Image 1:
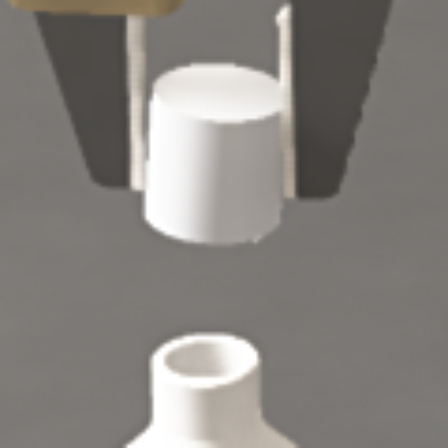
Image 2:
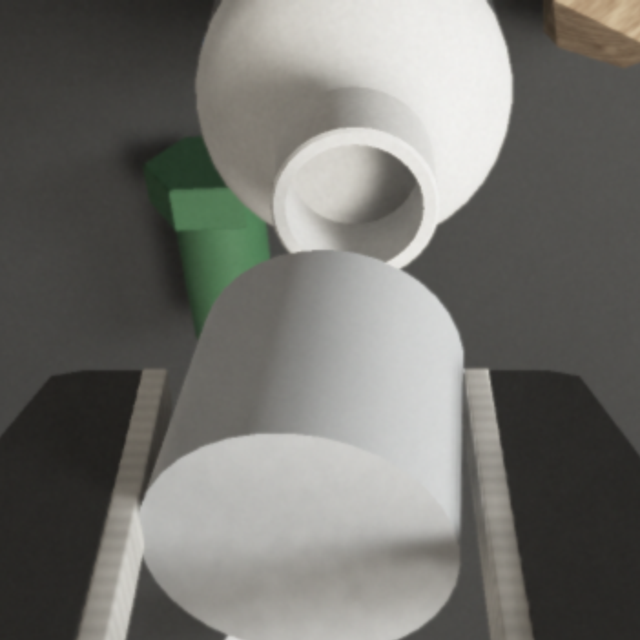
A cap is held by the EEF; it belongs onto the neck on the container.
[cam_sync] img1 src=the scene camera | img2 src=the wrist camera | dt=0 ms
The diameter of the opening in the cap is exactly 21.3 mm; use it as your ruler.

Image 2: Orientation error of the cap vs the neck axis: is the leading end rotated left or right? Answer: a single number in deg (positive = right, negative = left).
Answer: 6
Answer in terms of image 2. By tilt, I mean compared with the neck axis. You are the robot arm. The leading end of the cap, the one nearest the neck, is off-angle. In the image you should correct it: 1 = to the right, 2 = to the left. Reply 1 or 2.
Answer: 2
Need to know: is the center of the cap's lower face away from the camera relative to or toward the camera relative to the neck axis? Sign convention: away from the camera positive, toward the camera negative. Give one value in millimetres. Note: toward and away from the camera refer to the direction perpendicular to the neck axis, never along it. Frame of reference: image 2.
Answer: 0.1
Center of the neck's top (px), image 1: (205,359)
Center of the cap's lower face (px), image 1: (212,215)
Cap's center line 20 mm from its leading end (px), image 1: (219,114)
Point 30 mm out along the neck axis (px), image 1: (200,210)
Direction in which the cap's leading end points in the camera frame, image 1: [-0.07, 0.96, 0.28]
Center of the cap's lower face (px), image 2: (332,362)
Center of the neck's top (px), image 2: (354,209)
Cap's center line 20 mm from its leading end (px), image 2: (304,513)
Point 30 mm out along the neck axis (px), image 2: (356,367)
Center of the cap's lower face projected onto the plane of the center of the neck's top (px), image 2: (335,210)
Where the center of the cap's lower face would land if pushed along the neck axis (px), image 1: (217,359)
